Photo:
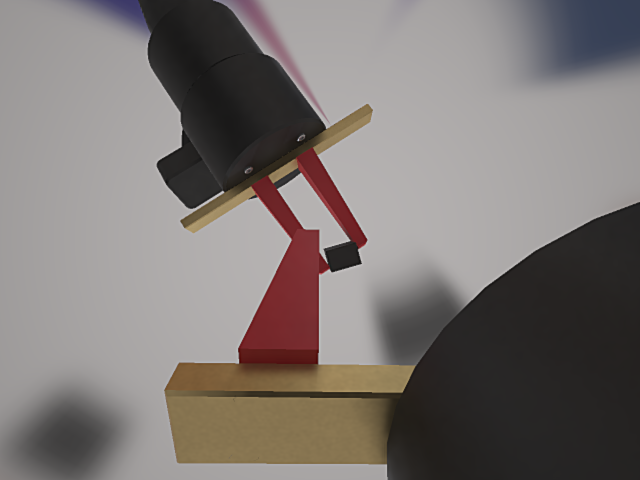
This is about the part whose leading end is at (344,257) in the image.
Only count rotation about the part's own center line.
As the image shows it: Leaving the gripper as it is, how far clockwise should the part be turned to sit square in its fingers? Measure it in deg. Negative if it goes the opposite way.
-18
